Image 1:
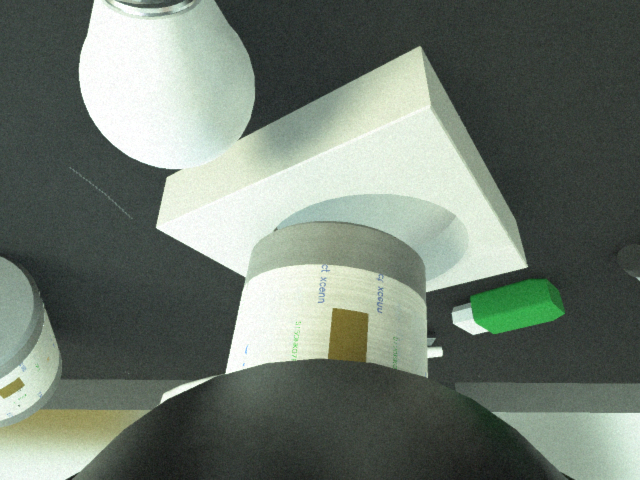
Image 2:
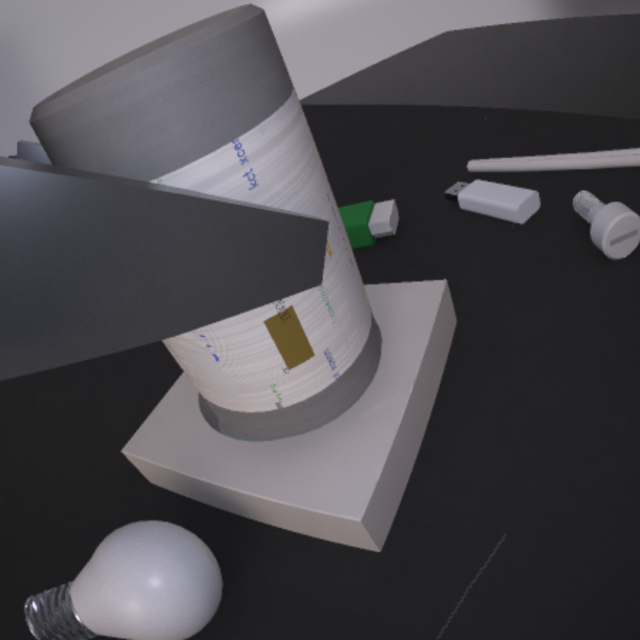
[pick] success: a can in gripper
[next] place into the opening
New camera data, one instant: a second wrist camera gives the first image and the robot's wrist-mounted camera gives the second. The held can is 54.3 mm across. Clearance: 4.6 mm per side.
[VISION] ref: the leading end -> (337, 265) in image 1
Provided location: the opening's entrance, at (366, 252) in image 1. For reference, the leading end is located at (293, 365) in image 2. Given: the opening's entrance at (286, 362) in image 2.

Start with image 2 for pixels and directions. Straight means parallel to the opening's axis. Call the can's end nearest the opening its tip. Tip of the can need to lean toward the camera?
Yes
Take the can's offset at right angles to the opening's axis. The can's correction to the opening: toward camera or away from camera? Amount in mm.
Away from camera, 9.3 mm.
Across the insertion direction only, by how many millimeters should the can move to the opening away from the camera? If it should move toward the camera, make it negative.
+9.3 mm
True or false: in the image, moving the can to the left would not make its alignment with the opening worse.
True
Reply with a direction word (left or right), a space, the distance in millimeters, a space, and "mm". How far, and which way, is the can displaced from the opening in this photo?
right 1.5 mm
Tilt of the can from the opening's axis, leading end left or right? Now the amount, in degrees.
1 deg left
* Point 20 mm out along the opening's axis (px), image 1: (369, 311)
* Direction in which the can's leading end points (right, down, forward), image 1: [0.10, -0.85, 0.52]
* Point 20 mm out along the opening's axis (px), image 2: (260, 315)
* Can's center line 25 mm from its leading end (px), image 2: (262, 306)
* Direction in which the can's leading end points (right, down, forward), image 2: [0.35, 0.81, 0.47]
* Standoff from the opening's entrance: 0.47 cm
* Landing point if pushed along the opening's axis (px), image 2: (299, 376)
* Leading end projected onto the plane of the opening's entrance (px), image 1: (336, 252)
